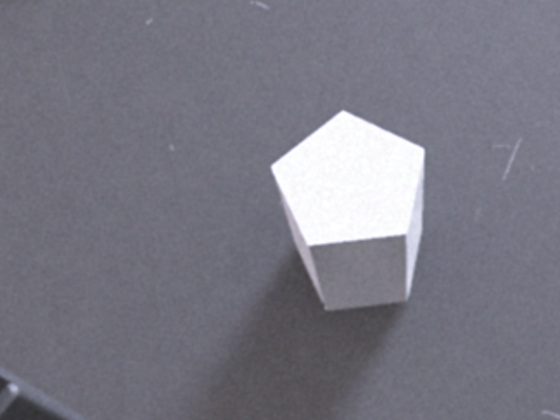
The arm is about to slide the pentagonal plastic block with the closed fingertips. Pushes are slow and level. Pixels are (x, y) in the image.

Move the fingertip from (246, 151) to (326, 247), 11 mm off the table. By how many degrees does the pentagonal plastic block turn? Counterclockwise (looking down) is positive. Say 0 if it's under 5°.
24
